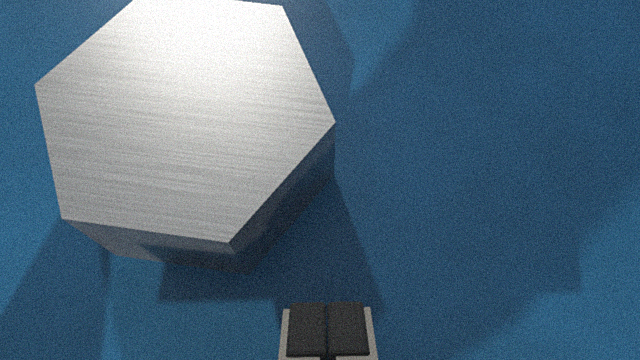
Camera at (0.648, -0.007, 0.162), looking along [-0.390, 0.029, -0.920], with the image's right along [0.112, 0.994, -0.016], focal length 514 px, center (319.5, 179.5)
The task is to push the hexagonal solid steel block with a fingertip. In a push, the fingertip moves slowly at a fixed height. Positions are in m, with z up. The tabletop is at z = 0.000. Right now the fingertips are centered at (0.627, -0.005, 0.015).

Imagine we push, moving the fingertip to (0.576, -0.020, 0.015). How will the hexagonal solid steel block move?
It slides, and turns counterclockwise by about 10° (seen from above).
